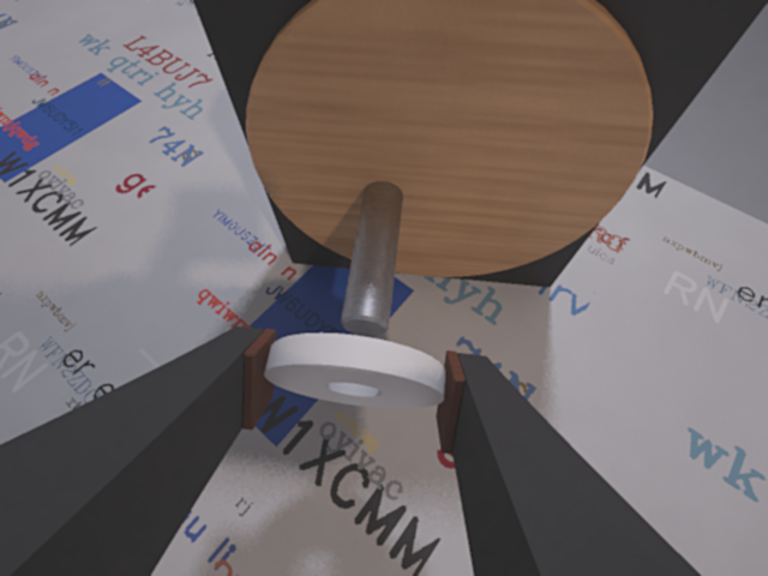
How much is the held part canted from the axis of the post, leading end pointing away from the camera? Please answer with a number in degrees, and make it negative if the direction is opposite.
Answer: -2

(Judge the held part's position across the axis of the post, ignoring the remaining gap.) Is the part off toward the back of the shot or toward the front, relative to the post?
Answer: Toward the front
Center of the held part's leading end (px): (358, 363)
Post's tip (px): (364, 328)
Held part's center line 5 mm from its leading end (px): (355, 384)
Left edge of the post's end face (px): (343, 325)
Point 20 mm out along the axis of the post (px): (352, 408)
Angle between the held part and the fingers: 49 degrees
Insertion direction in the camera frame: [0.11, -0.87, 0.48]
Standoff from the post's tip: 10 mm
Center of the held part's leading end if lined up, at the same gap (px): (358, 367)
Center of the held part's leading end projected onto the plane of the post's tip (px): (364, 323)
